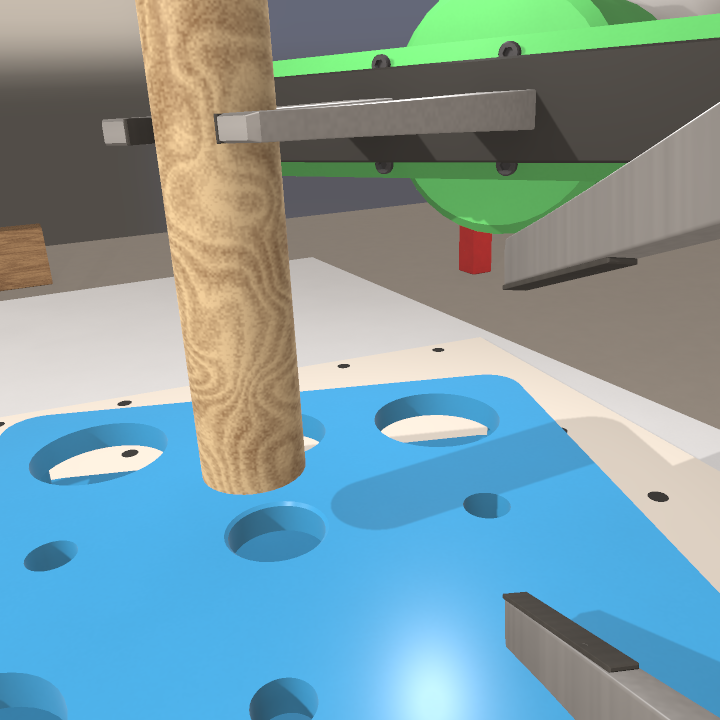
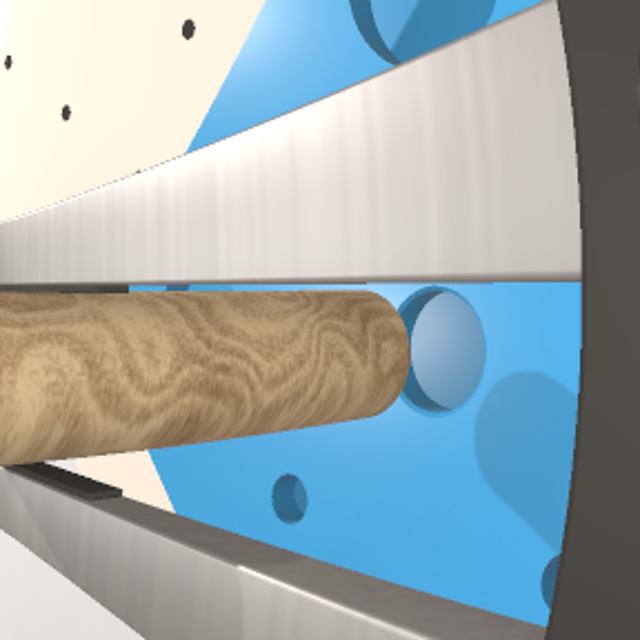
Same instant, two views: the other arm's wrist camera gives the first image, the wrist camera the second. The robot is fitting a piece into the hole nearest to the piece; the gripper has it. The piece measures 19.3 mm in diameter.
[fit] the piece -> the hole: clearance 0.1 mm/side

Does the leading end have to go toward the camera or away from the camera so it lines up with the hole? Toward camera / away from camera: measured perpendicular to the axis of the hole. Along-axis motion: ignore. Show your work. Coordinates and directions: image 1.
Image 1: leading end at (254, 467), hole at (276, 529)
Image 2: leading end at (360, 354), hole at (434, 352)
Let g be the gap along the axis, d the offset away from image 1's camera, and s the offset to the right in image 1
s ≈ -3.0 mm
In image 1 it looks 11.8 mm out along the axis: 0.83 g + 0.55 d + 0.01 s = 11.8
In image 2 it looks 11.9 mm out along the axis: 0.55 g - 0.66 d - 0.52 s = 11.9
Solving: g = 15.9 mm, d = -2.4 mm
So: away
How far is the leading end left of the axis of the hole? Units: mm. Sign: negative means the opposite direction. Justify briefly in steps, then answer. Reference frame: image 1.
Leading end at (254, 467), hole at (276, 529)
Gap along the axis ≈ 15.9 mm
Pushed straight in, it lands at (262, 538)
Its miss has a component of 15.5 px left
Scale that way ≈ 5.1 px/mm
Offset = 15.5 / 5.1 = 3.0 mm
So: 3.0
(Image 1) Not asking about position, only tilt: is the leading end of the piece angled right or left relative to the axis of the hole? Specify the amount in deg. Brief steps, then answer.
Leading end at (254, 467)
50 mm back along its center line: (224, 197)
If it were straight, that would be at (224, 197)
The difference has a component of 0.4 px left
At about 6.21 px/mm, that's 0.4 / 6.21 = 0.1 mm
Its tail end leans asin(0.1 / 50) = 0° that way
So: 0 deg
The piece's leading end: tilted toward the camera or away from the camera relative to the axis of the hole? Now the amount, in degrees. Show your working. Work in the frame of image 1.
If it were straight, the piece would be seen about 62° from end-on
It's seen about 62° from end-on
Its tail end leans 62 - 62 = 0°
So: 0 deg
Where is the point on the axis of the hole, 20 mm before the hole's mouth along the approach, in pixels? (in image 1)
(267, 440)
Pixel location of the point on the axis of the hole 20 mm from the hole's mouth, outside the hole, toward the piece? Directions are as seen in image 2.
(364, 359)
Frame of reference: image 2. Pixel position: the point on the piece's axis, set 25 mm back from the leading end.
(250, 363)
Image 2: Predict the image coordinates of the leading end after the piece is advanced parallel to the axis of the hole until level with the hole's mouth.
(415, 348)
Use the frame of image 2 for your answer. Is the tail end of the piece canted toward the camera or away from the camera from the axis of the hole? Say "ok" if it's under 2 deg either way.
ok
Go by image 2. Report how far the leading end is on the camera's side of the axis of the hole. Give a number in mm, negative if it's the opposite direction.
-3.8
